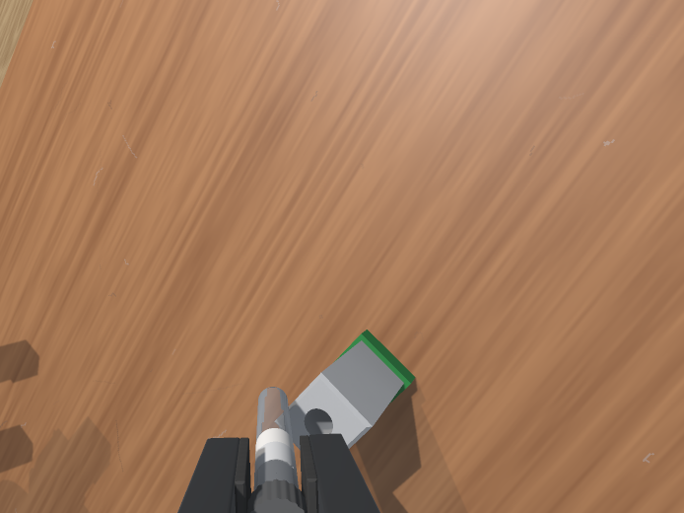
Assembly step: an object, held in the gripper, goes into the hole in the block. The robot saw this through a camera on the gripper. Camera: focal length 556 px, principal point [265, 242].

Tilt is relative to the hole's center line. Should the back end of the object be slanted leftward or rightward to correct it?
It should be slanted leftward.
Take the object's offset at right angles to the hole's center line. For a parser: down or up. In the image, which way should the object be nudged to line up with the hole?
down
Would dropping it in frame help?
Yes
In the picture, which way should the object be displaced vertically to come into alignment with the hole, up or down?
Down
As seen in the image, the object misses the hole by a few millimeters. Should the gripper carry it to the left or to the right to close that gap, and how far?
To the right, 15 mm
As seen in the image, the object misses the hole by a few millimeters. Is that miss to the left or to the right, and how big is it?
To the left, 15 mm
